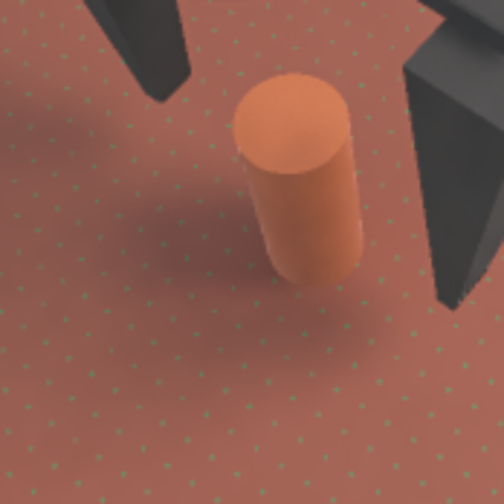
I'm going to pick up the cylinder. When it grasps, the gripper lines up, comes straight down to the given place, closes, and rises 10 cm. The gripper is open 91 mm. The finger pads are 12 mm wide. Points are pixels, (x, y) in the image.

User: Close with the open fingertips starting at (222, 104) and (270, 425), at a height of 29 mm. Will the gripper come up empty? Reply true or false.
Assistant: true
